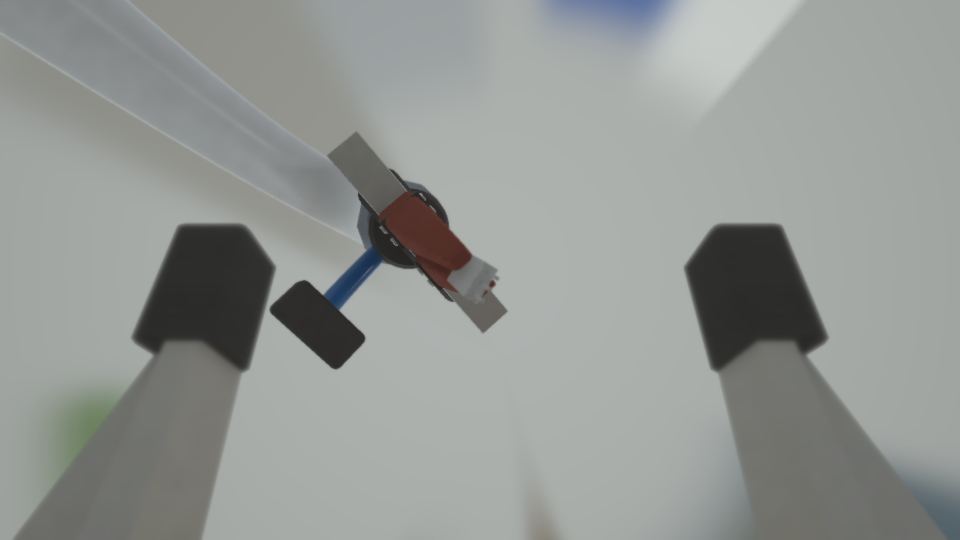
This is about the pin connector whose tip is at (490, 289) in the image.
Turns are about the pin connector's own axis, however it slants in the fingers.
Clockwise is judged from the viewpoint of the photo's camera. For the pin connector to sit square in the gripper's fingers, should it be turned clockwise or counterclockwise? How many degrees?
17 deg clockwise
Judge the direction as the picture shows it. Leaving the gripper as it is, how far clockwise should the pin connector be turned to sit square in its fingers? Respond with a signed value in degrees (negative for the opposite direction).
17
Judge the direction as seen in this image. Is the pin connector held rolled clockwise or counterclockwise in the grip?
counterclockwise
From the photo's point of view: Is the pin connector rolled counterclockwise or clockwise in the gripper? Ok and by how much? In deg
17 deg counterclockwise
